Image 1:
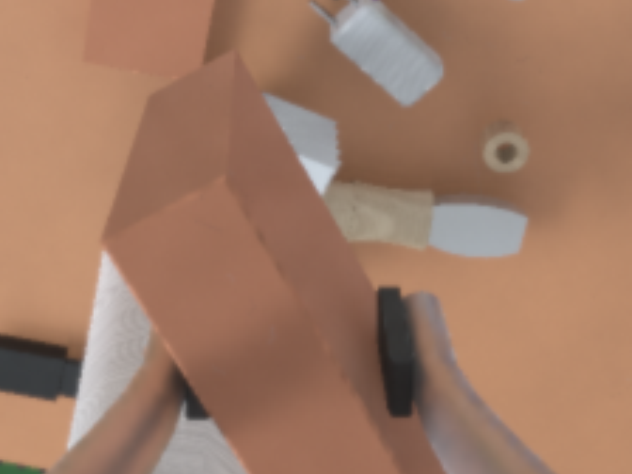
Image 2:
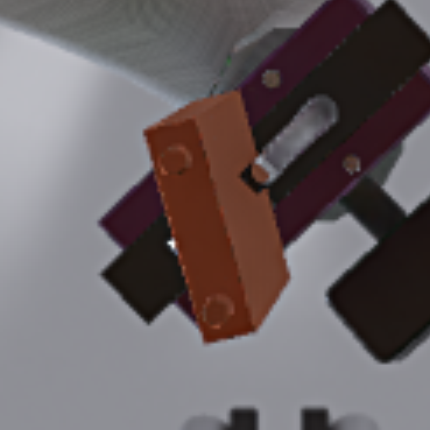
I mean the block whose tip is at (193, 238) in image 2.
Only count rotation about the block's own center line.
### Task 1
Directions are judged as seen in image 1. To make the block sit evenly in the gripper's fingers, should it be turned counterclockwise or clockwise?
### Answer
clockwise
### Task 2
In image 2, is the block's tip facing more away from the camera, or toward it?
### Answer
toward
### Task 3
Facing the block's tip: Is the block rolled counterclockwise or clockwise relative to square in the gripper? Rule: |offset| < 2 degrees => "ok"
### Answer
clockwise
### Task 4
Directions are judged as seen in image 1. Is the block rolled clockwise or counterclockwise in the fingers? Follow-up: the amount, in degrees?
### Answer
counterclockwise, 29 degrees
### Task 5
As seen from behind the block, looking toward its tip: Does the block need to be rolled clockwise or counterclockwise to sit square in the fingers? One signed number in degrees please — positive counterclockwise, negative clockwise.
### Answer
-29
